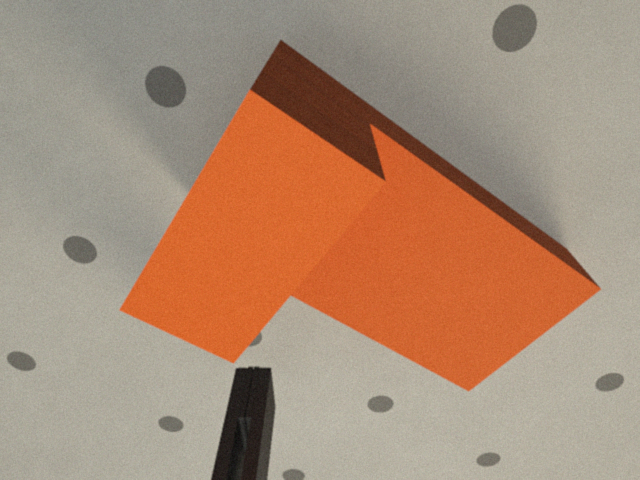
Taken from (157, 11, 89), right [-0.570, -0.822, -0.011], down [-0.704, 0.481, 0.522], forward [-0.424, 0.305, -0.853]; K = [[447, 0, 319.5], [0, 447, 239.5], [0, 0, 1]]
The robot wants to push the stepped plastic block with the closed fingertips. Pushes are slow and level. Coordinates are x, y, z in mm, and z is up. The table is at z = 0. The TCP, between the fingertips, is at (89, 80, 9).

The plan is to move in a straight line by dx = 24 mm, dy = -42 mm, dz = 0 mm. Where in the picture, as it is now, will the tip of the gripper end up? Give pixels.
(338, 246)

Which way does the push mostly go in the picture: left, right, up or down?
up

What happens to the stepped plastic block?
It slides along with almost no turn.
